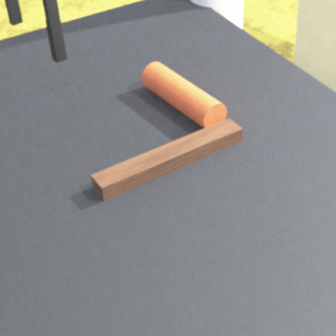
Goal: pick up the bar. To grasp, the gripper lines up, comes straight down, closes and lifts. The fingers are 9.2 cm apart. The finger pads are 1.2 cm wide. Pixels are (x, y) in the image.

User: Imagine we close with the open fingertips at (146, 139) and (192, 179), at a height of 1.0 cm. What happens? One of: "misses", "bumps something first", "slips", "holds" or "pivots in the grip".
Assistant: holds
